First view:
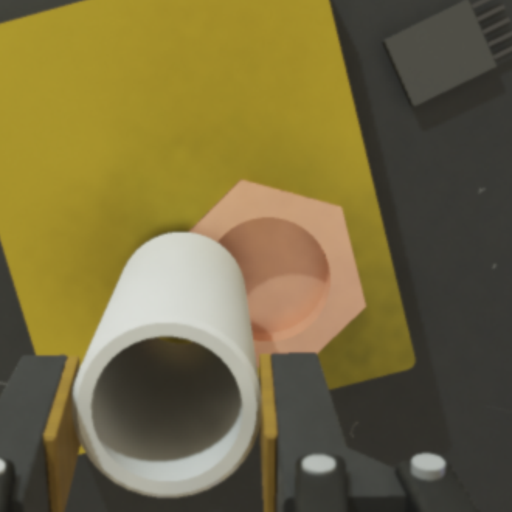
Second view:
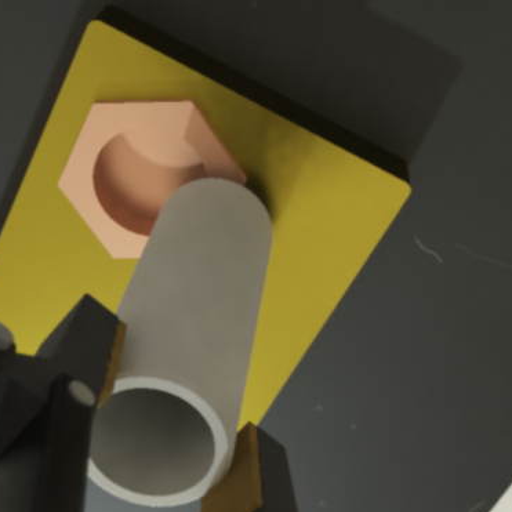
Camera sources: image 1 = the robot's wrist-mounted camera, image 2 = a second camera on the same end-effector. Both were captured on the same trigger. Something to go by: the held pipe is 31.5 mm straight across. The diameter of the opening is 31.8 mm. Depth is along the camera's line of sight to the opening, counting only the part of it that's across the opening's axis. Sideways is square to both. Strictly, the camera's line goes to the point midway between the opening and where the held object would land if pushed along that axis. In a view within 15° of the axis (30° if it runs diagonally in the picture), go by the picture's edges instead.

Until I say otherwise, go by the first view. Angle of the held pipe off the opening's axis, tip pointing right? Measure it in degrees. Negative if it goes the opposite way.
-1
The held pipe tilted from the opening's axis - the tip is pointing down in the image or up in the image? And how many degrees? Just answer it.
up, 1°
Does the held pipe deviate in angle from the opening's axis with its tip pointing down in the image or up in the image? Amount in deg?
up, 1°
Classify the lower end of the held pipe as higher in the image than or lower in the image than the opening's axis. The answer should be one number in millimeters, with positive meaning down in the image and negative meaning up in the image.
3
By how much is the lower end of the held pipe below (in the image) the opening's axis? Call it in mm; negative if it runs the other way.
3
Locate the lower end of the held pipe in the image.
(182, 295)
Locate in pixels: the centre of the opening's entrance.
(267, 280)
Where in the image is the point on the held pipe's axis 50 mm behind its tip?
(175, 342)
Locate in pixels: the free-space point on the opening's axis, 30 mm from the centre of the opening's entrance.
(272, 302)
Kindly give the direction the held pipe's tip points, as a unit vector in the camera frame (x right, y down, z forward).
[-0.02, -0.21, 0.98]
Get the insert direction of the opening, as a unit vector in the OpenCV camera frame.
[-0.01, -0.20, 0.98]
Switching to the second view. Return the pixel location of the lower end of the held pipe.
(214, 233)
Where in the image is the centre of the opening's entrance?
(150, 183)
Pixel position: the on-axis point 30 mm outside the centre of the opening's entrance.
(128, 231)
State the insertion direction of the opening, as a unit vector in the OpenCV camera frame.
[0.12, -0.51, 0.85]
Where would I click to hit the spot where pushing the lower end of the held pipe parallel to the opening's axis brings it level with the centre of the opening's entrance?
(216, 226)
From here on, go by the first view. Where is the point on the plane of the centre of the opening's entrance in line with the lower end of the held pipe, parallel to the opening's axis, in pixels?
(183, 292)
